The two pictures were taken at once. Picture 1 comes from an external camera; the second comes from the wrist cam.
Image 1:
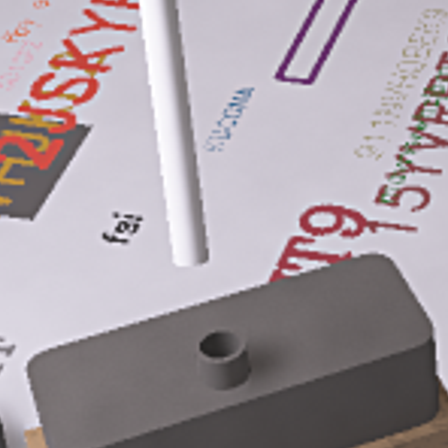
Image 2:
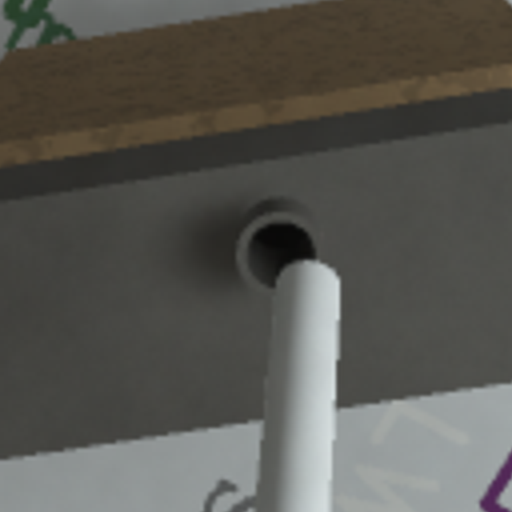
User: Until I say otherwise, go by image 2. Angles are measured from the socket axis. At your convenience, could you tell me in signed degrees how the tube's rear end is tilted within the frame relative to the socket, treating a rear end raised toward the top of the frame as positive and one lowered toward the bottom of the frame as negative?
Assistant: -20°
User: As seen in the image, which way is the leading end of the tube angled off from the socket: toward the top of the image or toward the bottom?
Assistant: top
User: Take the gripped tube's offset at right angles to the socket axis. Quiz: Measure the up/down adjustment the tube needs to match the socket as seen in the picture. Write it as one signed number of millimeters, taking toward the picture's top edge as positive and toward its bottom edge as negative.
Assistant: -4 mm
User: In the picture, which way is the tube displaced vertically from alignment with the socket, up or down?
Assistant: Up
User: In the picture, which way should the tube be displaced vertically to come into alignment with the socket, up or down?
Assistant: Down
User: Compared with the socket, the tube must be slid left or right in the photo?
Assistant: Left
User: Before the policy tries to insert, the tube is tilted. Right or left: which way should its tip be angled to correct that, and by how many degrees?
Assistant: Left, 4 degrees
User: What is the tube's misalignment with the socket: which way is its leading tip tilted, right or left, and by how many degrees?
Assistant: Right, 4 degrees
